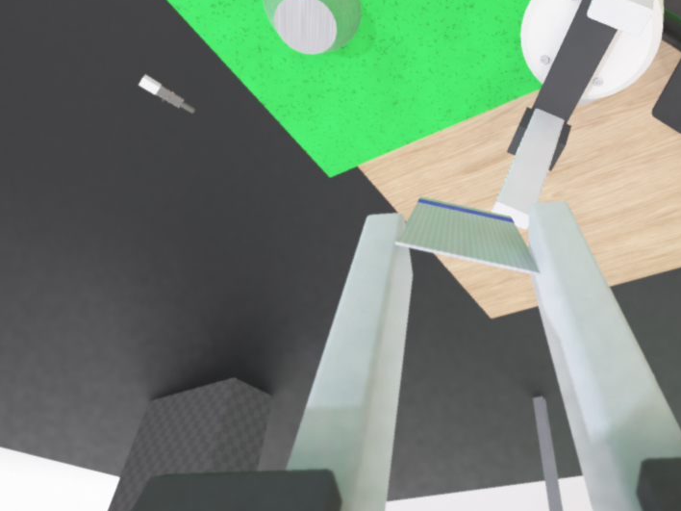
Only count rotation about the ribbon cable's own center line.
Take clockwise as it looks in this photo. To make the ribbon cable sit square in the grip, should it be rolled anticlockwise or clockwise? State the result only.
anticlockwise

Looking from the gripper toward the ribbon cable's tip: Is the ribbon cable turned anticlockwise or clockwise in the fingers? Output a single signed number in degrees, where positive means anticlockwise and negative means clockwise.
-17

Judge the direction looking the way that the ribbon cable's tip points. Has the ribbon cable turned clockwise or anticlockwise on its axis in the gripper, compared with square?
clockwise
